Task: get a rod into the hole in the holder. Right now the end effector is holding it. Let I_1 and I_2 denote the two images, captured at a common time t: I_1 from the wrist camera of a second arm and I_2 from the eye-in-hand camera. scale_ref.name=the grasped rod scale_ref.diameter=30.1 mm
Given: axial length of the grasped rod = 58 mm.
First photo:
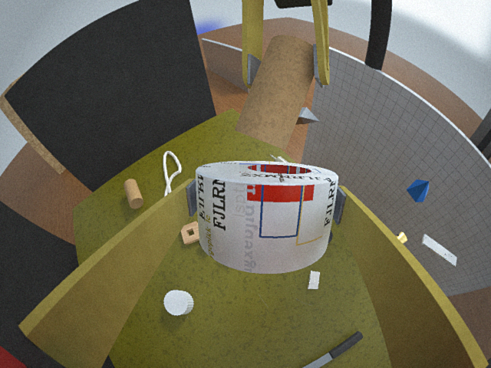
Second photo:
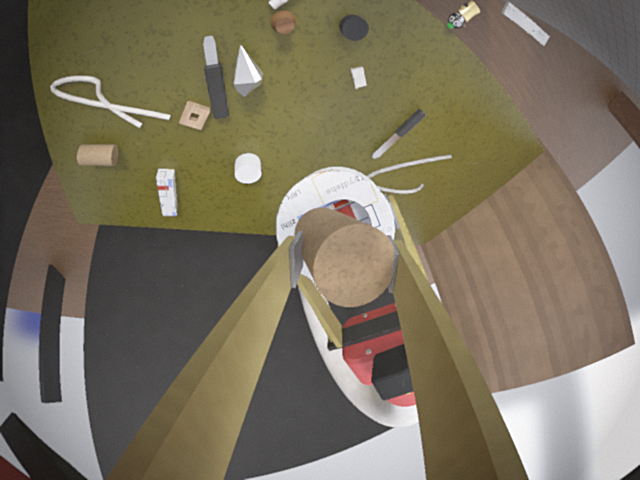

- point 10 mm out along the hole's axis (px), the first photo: [280, 149]

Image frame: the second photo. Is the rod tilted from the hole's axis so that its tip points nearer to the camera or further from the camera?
further

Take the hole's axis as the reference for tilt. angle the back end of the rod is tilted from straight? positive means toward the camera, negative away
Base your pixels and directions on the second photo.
+11°

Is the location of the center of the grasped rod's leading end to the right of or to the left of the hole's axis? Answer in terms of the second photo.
left

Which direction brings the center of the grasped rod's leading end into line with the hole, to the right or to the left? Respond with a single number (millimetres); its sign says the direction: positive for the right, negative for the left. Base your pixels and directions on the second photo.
12.1
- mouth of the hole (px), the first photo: [279, 168]

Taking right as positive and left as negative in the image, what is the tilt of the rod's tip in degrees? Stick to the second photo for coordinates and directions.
-16°
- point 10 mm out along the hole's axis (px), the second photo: [343, 232]
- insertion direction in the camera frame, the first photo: [-0.02, 0.97, 0.22]
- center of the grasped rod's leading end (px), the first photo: [260, 139]
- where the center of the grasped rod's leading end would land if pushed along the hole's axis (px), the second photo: [323, 226]

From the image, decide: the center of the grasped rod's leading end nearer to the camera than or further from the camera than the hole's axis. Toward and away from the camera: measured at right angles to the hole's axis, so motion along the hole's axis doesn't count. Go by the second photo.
further

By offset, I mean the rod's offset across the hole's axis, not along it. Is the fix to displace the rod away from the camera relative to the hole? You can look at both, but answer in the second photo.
No
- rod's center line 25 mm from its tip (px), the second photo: [332, 244]
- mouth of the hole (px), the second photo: [343, 226]
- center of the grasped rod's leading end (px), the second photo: [321, 234]
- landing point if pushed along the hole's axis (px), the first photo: [259, 166]
